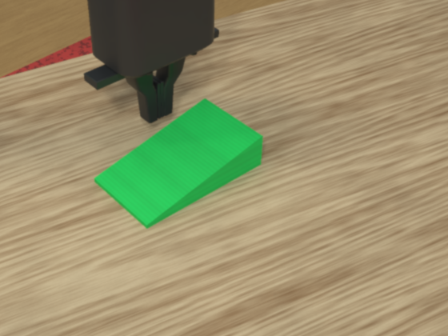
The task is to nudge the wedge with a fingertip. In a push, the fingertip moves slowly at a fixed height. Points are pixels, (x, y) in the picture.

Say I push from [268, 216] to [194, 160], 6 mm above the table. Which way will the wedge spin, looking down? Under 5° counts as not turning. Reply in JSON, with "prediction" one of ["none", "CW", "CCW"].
{"prediction": "none"}
